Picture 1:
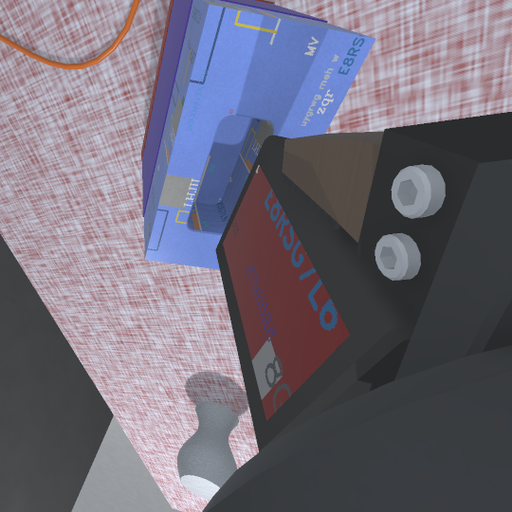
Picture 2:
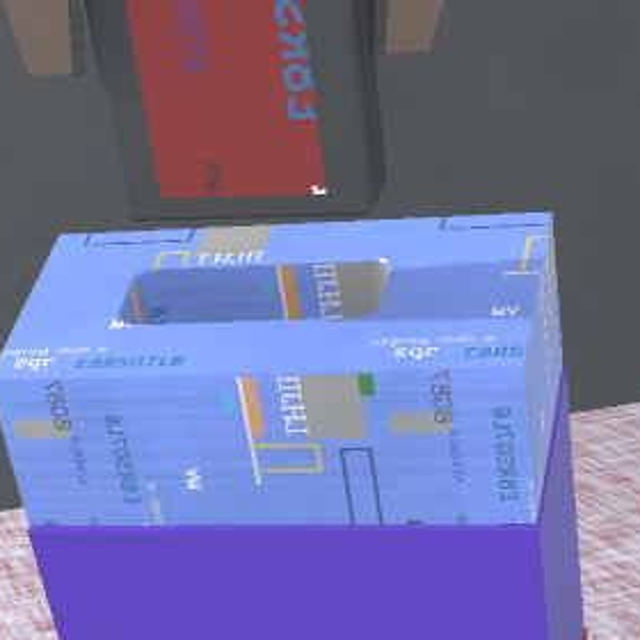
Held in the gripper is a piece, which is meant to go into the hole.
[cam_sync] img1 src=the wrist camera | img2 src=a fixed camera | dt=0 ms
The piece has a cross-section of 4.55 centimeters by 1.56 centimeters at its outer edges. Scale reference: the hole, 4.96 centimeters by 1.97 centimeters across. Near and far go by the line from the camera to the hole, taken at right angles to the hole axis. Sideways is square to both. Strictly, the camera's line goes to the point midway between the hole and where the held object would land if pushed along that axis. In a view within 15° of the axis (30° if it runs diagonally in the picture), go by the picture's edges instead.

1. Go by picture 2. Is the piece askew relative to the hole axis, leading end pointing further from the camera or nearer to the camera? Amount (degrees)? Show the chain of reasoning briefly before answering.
If it were straight, the piece would be seen about 62° from end-on
It's seen about 64° from end-on
Its tail end leans 64 - 62 = 2° further from the camera, so its leading end points nearer to the camera
=> Nearer, 2°
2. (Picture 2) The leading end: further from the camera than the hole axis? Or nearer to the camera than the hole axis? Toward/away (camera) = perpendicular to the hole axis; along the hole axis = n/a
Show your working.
Picture 2: leading end at (256, 200), hole at (253, 290)
Picture 1: leading end at (259, 203), hole at (226, 182)
Let g be the gap along the axis, d the offset away from picture 2's camera, and s the offset to the right in picture 2
s ≈ 3.4 mm
In picture 2 it looks 15.4 mm out along the axis: 0.86 g + 0.51 d = 15.4
In picture 1 it looks 7.0 mm across the axis (right is positive): -0.94 d + 0.35 s = 7.0
Solving: g = 21.6 mm, d = -6.2 mm
=> Nearer
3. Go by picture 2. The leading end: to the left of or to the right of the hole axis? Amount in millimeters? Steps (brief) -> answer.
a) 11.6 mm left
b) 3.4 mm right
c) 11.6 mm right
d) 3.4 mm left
Leading end at (256, 200), hole at (253, 290)
Gap along the axis ≈ 21.6 mm
Pushed straight in, it lands at (274, 304)
Its miss has a component of 18.3 px to the right
Scale that way ≈ 5.39 px/mm
Offset = 18.3 / 5.39 = 3.4 mm
=> b
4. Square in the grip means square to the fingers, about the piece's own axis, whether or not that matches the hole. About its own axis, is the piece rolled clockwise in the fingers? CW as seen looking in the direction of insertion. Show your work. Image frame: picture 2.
Across its leading end, its midline runs from (142, 203) to (374, 197)
Square in the fingers, that would run from (138, 222) to (375, 178)
So it's rolled about 19° clockwise
=> Yes
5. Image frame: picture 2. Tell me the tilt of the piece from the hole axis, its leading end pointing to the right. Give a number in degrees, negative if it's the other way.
-1
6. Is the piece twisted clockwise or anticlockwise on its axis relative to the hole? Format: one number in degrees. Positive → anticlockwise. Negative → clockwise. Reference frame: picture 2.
-1
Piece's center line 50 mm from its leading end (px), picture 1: (313, 326)
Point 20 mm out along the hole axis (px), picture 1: (238, 211)
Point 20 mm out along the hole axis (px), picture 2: (236, 195)
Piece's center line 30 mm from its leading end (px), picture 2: (232, 40)
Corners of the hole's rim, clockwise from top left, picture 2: (139, 267), (392, 257), (375, 315), (115, 324)
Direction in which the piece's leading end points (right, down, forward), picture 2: [0.17, 0.76, 0.63]
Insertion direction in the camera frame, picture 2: [0.18, 0.74, 0.65]
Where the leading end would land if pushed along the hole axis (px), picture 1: (243, 172)
